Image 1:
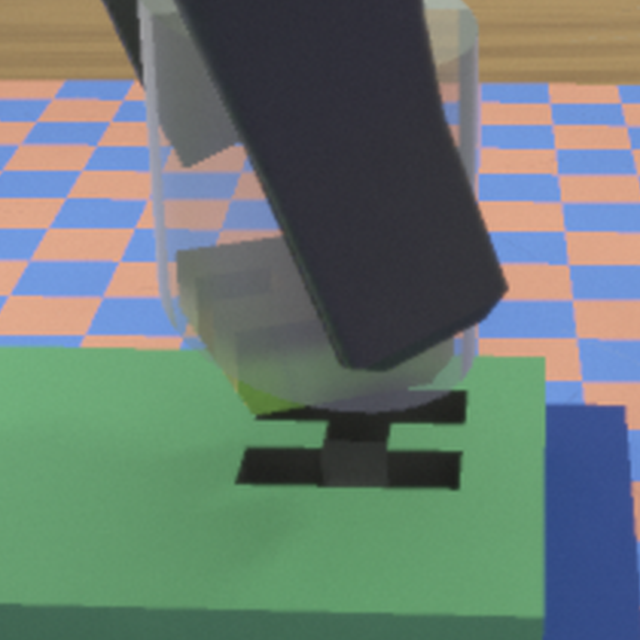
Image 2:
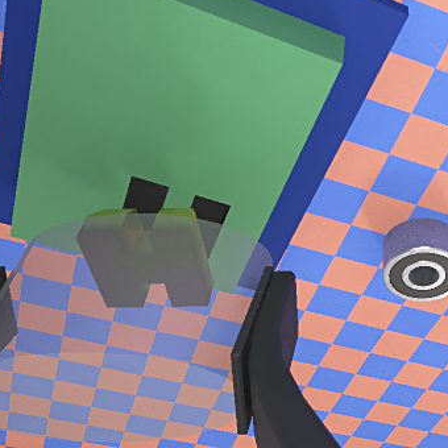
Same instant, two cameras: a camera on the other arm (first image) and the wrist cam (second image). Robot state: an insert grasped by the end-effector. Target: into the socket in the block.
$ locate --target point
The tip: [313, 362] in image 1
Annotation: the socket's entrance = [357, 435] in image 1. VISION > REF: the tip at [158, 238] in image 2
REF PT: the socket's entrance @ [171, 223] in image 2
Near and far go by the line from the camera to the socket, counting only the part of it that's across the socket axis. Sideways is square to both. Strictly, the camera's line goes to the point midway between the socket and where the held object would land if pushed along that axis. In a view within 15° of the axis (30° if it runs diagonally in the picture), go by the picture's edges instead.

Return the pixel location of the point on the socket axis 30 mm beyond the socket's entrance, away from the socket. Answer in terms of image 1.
[350, 142]
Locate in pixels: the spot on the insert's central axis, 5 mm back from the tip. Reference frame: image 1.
[311, 314]
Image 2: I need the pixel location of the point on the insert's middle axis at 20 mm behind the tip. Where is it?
[127, 321]
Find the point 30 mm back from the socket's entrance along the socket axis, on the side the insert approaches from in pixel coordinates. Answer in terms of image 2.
[127, 342]
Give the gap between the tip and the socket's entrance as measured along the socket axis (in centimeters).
0.8
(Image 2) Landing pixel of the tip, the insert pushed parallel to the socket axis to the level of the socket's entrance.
[169, 210]
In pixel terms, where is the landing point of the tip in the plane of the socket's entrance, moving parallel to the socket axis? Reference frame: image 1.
[316, 440]
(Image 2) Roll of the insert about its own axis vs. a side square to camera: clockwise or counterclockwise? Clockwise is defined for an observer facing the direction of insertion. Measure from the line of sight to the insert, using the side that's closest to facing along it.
Counterclockwise
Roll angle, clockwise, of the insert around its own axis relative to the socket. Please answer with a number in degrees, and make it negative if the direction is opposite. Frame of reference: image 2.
-25
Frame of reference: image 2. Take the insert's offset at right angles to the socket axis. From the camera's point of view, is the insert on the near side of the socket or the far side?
The near side.
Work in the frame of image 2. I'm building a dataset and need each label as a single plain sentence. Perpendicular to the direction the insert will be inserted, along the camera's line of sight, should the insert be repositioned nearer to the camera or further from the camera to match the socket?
It should be repositioned further from the camera.
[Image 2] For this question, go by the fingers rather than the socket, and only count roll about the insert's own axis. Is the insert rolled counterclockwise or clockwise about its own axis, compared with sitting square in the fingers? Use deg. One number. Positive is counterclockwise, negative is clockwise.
0
